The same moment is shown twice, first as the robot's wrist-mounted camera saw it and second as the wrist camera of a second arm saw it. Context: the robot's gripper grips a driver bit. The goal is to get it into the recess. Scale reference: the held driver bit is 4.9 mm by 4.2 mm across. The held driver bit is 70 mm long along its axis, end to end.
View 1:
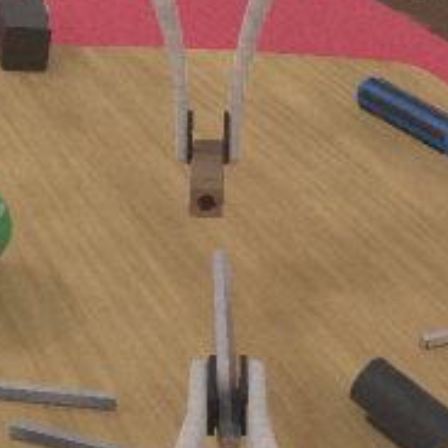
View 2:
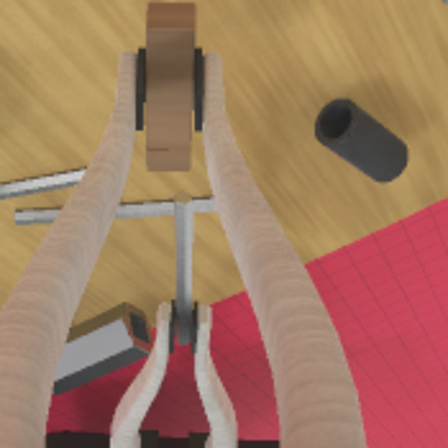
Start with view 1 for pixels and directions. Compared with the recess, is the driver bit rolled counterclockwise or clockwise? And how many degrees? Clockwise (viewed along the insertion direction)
Hard to tell from this view: somewhere between 5° clockwise and 30° counterclockwise. A closer look or another angle would help.

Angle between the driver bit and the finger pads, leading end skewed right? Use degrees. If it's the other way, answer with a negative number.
-3

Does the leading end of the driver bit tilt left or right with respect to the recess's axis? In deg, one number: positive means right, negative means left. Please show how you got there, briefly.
Leading end at (219, 256)
50 mm back along its center line: (225, 379)
If it were straight, that would be at (219, 371)
The difference has a component of 6.5 px right
At about 4.87 px/mm, that's 6.5 / 4.87 = 1.3 mm
Its rear end leans asin(1.3 / 50) = 1° that way, so its leading end points left
Answer: -1

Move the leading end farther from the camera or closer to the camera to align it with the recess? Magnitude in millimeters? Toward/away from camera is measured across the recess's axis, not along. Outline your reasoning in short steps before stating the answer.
View 1: leading end at (219, 256), recess at (206, 203)
View 2: leading end at (183, 197), recess at (168, 157)
Let g be the gap along the axis, d the offset away from view 1's camera, and s the offset to the right in view 1
s ≈ 3.5 mm
In view 1 it looks 13.3 mm out along the axis: 0.41 g + 0.91 d - 0.02 s = 13.3
In view 2 it looks 9.5 mm out along the axis: 0.68 g - 0.74 d + 0.01 s = 9.5
Solving: g = 20.1 mm, d = 5.7 mm
Answer: Closer, 5.7 mm

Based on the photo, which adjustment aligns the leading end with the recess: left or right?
Left

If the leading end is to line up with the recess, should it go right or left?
Left

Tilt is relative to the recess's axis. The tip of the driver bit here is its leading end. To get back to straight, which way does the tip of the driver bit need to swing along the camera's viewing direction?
Away from the camera

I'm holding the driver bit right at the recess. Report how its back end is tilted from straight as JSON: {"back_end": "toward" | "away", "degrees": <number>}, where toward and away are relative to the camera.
{"back_end": "away", "degrees": 2}
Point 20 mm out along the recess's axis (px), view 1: (205, 236)
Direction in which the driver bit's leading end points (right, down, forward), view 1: [-0.01, -0.59, 0.81]
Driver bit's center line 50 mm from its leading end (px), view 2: (183, 305)
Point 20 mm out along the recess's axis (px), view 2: (167, 215)
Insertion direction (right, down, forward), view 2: [0.00, -0.78, -0.62]
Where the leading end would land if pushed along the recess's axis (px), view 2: (185, 139)
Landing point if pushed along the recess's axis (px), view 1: (219, 222)

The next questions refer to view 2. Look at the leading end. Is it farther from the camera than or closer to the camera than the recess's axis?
Farther
